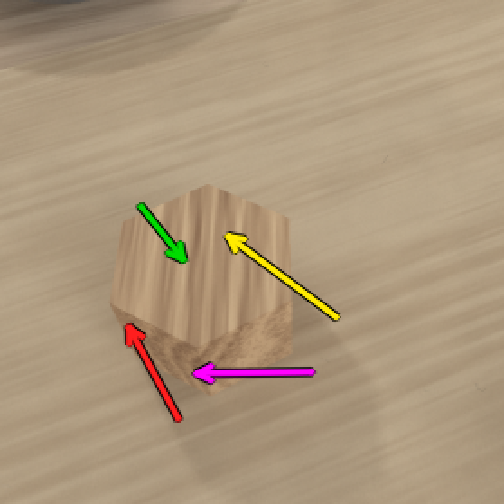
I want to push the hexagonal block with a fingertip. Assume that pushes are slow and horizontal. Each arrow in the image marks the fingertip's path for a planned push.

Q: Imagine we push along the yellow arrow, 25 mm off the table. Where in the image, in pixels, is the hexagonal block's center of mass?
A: (209, 289)

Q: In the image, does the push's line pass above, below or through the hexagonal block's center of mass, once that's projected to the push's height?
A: Above it

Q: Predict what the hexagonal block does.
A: It slides, and turns counterclockwise by about 25° (seen from above).
